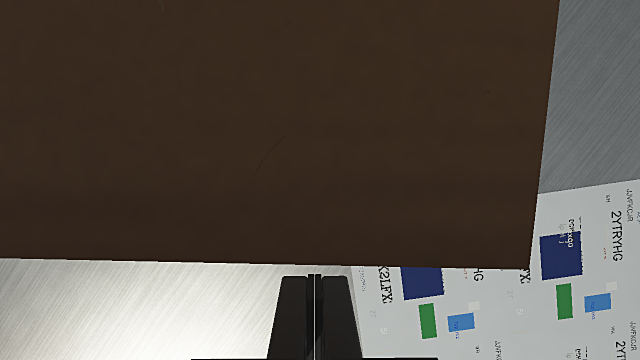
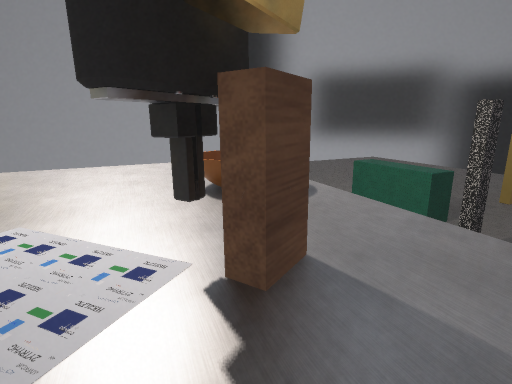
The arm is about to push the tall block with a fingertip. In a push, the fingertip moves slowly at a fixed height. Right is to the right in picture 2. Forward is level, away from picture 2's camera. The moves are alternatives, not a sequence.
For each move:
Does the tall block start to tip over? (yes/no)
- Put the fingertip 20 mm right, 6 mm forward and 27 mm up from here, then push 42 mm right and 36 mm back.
yes
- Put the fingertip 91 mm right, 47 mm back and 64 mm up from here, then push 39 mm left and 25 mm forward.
yes
